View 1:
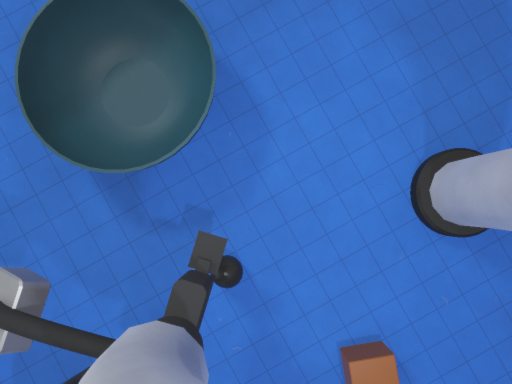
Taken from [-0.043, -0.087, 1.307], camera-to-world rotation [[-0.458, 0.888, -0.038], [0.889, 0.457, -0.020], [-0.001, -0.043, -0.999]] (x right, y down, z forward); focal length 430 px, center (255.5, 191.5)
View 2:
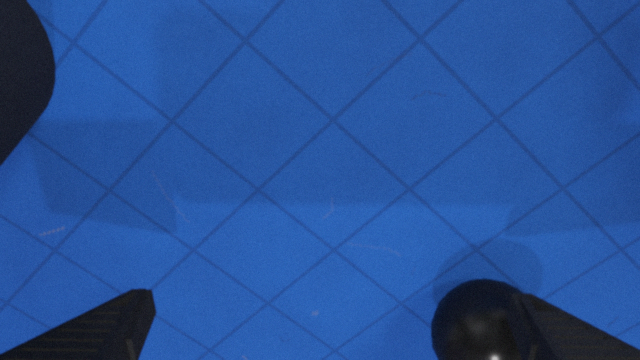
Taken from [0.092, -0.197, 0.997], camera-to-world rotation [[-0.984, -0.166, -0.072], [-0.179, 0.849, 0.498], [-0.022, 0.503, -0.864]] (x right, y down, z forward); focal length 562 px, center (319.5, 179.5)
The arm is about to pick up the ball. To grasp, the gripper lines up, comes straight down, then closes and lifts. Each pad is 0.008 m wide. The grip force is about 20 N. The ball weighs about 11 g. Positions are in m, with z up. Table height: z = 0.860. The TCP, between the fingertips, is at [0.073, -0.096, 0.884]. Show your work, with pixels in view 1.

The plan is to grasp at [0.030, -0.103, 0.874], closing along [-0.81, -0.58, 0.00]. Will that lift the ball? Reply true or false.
Open fingertips: [201, 221] and [214, 315]
Their height above the table: 0.014 m
Way in: clear.
The fingers overlap it by 0.010 m from their tips.
They only catch its edge, so the first finger pushes it aside.
Answer: false
